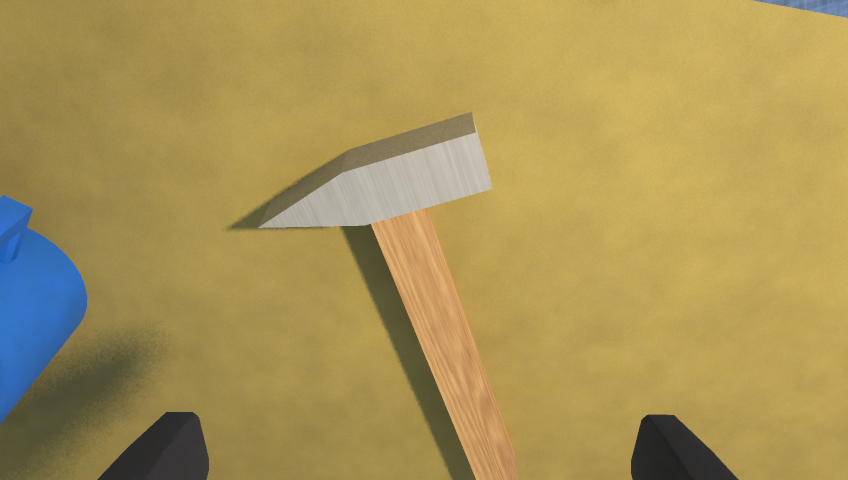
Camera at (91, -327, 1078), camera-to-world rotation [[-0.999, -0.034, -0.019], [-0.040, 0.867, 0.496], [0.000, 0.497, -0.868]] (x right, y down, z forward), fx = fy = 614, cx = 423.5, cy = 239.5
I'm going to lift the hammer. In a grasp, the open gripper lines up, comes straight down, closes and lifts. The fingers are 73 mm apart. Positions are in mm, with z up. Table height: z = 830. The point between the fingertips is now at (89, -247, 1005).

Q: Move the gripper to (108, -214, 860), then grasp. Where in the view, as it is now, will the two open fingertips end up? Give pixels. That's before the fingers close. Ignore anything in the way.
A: (280, 212) and (462, 214)

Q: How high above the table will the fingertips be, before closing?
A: 30 mm

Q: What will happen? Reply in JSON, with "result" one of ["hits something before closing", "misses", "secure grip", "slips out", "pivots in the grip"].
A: {"result": "misses"}

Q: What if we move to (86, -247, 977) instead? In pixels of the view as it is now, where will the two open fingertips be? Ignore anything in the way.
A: (256, 333) and (605, 335)

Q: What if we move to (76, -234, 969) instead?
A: (313, 357) and (630, 359)
